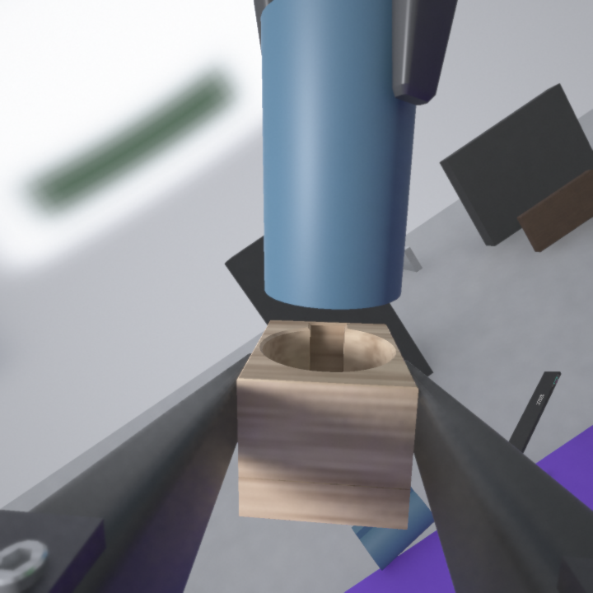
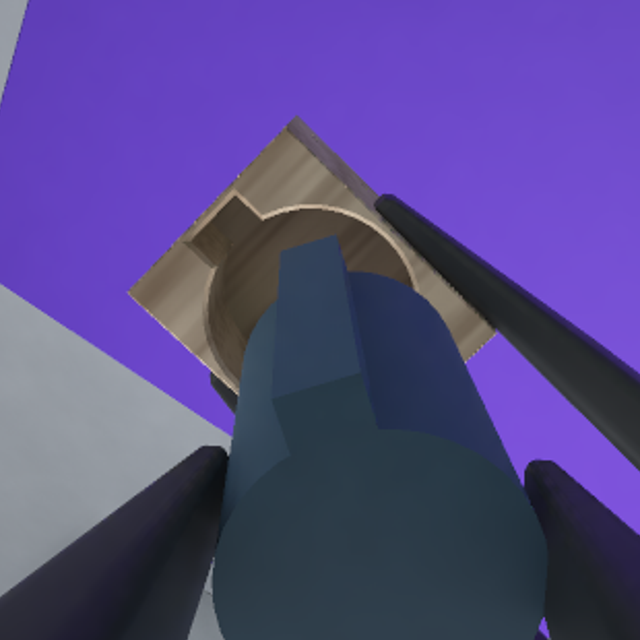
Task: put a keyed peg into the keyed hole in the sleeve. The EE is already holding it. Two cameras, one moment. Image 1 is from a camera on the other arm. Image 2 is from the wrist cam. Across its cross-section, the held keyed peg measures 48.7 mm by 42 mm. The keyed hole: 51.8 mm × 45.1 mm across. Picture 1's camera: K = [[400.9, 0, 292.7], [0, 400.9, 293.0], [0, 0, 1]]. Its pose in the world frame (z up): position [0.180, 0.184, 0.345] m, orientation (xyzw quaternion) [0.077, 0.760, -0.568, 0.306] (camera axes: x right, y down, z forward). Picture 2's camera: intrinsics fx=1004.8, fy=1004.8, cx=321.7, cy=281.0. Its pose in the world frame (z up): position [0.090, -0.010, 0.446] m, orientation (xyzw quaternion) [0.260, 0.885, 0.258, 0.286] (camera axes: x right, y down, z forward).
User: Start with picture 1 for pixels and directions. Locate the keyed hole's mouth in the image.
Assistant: (326, 345)
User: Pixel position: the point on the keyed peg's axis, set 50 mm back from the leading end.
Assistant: (337, 115)
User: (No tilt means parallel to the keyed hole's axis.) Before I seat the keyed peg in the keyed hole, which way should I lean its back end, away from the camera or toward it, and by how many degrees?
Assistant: Away from the camera, by 4 degrees.
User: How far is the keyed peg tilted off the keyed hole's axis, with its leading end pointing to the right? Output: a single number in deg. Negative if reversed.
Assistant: 0
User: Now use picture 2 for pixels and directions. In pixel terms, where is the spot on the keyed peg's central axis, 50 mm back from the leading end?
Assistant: (368, 497)
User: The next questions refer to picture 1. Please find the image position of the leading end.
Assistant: (331, 288)
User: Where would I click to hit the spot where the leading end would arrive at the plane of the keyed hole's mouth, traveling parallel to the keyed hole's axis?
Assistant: (329, 356)
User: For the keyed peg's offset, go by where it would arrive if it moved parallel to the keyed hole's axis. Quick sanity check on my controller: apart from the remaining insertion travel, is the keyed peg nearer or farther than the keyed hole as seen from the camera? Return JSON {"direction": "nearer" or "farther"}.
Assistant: {"direction": "nearer"}
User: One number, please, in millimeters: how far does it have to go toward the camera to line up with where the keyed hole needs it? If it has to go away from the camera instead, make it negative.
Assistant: -10.6 mm
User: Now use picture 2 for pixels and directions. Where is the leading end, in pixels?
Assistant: (350, 375)
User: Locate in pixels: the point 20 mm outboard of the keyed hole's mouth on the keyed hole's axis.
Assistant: (307, 338)
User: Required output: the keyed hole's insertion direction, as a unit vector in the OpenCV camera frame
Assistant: [0.03, -0.22, 0.98]
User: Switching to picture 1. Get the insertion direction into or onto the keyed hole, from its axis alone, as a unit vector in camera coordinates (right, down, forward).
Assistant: [-0.01, 0.98, 0.20]
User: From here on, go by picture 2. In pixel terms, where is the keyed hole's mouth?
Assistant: (311, 313)
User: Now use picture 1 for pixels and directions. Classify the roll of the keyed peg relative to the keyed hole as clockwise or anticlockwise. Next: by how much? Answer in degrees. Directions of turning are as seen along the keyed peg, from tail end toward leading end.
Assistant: Clockwise, 29 degrees
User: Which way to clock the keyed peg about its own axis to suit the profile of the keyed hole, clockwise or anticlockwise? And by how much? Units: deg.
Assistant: Anticlockwise, 29 degrees
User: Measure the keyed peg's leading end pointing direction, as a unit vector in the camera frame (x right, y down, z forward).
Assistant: [-0.01, 0.96, 0.27]
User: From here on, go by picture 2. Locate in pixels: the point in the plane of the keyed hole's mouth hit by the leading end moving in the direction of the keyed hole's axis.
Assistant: (350, 343)
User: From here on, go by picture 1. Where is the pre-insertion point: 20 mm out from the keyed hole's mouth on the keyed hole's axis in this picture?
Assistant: (328, 289)
